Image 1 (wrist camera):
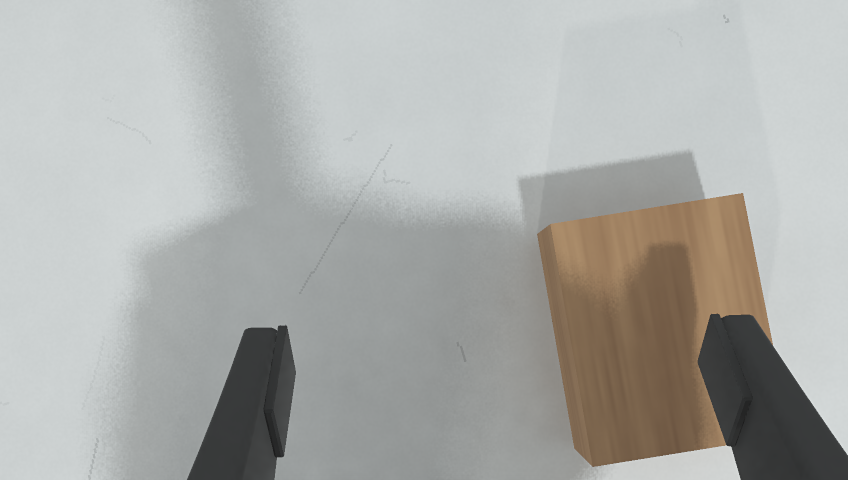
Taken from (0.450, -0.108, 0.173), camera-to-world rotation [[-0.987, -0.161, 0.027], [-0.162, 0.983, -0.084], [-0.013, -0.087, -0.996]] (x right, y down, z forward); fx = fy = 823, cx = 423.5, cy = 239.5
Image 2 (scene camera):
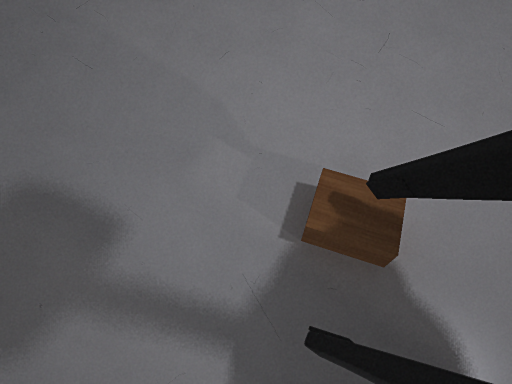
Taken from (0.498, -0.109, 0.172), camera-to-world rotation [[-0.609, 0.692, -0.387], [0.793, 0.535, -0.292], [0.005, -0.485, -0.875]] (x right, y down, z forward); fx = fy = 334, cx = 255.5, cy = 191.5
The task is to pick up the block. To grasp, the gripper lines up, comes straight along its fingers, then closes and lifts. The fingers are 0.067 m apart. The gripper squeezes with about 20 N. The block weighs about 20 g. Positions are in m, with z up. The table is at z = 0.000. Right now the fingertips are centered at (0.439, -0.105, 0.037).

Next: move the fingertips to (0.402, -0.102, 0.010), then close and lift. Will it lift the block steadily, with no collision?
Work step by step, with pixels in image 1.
Open fingertips: (498, 389) and (843, 381)
Their height above the table: 0.010 m
Way in: clear.
The fingers overlap it by 0.016 m from their tips.
Width at the pads: 0.037 m
Once gripped, the pads press on it head-on.
Weight: about 20 g
Center of mass: (654, 327)
The pads can hold that.
Answer: Yes.

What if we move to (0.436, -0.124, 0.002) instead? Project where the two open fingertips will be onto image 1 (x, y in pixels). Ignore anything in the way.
(351, 254) and (673, 245)

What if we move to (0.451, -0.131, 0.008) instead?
(279, 204) and (611, 194)
